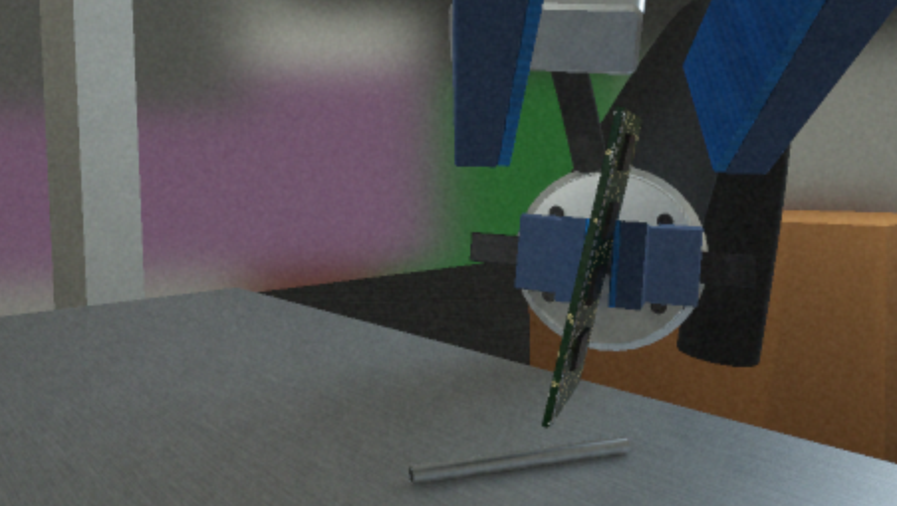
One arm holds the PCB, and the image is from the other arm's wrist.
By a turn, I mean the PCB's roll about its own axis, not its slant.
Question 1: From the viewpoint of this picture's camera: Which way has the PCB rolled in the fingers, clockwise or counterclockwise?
clockwise
